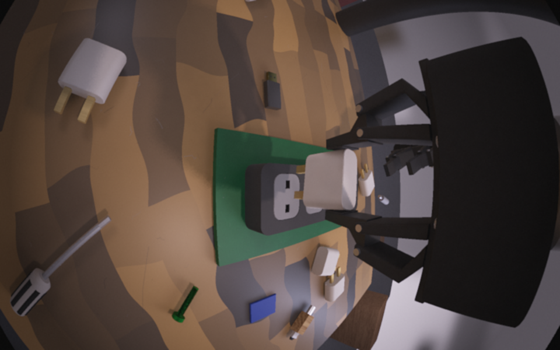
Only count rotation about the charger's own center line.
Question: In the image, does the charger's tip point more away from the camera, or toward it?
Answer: Away

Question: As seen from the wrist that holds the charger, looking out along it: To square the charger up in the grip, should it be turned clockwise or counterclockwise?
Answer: Counterclockwise

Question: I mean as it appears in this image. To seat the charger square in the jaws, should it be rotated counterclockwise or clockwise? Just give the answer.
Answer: Counterclockwise

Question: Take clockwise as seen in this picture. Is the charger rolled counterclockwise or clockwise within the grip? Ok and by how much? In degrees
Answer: Clockwise, 10°
